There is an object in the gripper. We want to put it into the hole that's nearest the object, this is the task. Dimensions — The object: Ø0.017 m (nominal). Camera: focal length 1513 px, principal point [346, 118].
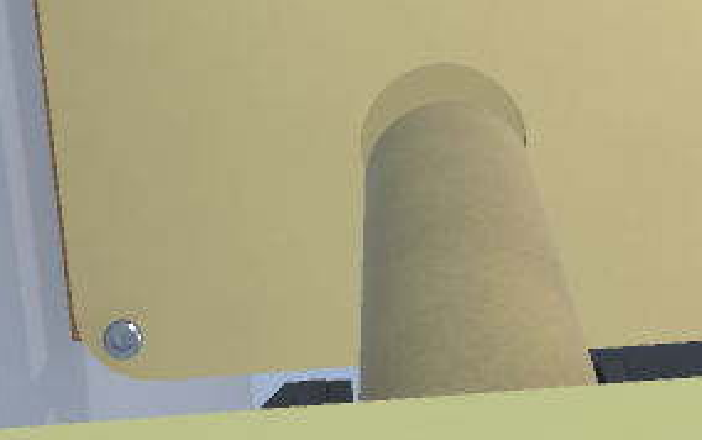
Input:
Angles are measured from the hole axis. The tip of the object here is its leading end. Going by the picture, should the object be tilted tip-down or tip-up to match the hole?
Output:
tip-down
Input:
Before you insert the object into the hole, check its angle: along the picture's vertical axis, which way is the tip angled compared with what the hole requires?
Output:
Up
